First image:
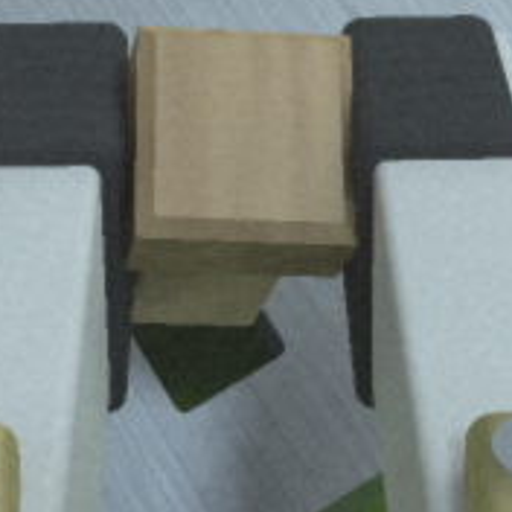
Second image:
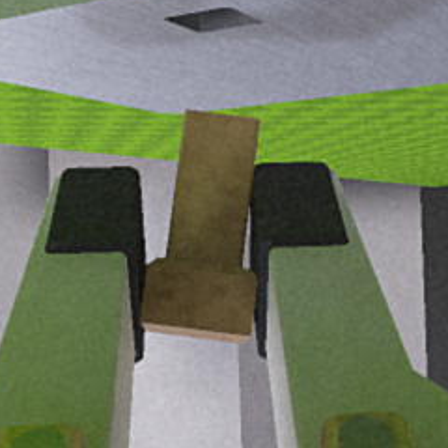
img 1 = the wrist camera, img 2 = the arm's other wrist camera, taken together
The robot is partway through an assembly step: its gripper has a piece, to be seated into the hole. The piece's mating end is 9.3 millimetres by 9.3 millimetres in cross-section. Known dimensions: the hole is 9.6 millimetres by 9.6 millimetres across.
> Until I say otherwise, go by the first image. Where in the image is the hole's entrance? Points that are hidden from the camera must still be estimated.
[202, 330]
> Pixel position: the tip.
[189, 258]
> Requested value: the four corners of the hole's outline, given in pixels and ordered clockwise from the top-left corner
[116, 310], [223, 247], [289, 350], [180, 417]
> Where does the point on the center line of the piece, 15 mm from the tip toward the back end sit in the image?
[219, 192]
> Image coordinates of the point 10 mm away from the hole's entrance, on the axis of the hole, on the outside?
[198, 283]
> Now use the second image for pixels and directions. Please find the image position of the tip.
[221, 122]
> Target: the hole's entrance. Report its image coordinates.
[213, 20]
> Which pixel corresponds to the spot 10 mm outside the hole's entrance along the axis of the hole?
[216, 99]
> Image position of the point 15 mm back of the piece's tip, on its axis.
[206, 239]
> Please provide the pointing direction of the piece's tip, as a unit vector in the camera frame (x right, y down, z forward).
[0.12, -0.99, 0.11]
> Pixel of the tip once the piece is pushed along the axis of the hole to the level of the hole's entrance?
[218, 22]
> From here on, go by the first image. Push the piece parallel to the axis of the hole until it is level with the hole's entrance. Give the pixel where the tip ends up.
[194, 320]
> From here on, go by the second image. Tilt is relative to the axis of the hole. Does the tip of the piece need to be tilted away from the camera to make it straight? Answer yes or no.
no
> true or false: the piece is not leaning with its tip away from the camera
false
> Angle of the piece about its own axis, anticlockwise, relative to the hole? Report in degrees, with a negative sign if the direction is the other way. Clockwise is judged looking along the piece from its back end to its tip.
-31
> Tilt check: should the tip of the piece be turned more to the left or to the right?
left
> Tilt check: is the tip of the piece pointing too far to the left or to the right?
right
